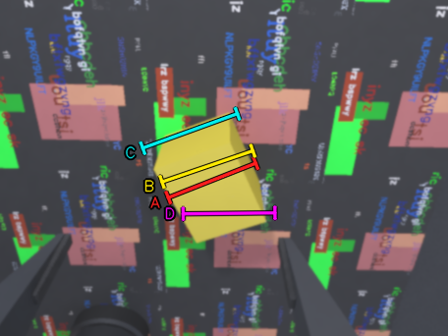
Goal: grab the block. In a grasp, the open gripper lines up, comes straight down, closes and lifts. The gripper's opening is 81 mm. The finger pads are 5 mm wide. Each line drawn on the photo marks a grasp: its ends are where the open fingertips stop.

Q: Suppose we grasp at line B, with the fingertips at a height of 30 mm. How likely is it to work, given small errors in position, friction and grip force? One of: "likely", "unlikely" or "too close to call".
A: likely
